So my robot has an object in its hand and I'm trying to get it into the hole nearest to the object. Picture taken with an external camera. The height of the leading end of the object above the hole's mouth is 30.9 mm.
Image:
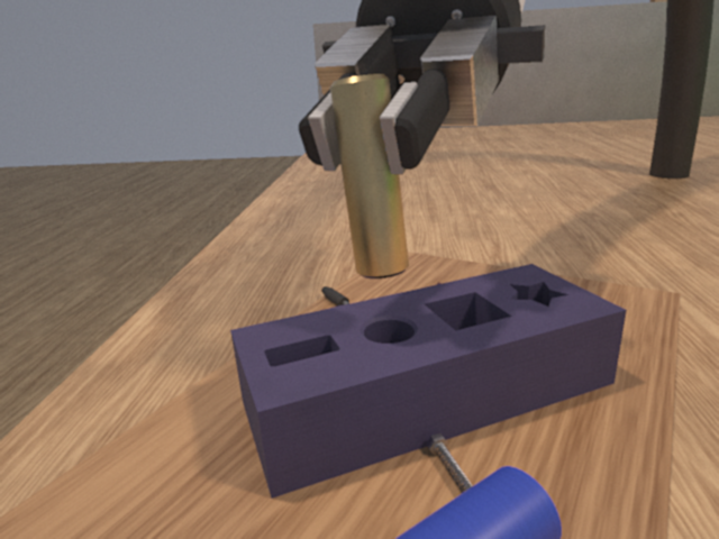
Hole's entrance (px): (388, 328)
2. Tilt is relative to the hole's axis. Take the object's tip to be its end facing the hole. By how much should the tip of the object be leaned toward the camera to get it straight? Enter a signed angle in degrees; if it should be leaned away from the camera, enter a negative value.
-5°
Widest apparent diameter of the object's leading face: 45 px
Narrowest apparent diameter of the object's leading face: 13 px
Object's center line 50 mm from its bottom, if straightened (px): (378, 157)
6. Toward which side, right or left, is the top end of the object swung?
left
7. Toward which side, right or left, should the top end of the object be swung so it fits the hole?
right
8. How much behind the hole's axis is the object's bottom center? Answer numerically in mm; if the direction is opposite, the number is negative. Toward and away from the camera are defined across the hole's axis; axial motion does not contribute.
-4
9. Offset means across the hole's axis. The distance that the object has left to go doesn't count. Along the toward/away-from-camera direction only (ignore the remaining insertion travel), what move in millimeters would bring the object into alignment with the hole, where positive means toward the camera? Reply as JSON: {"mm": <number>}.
{"mm": -4}
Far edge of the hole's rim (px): (388, 317)
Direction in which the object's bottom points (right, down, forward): [0.13, 0.95, 0.28]
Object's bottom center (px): (382, 271)
